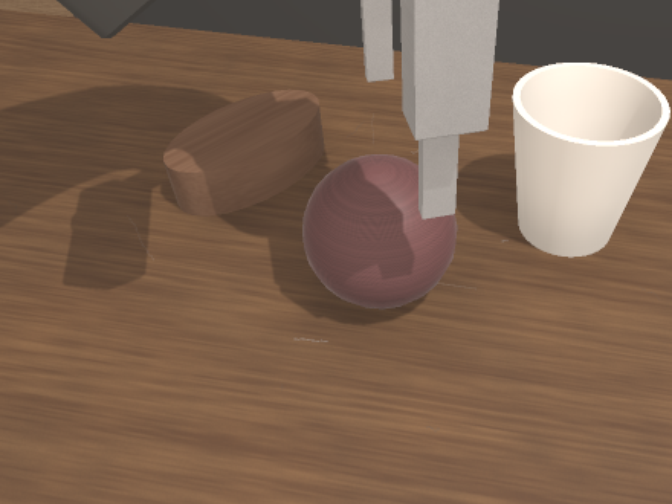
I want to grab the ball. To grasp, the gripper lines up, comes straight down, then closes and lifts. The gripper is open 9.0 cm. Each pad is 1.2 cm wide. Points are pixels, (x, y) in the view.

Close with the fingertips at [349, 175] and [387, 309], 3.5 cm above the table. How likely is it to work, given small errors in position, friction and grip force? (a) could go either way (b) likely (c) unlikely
b
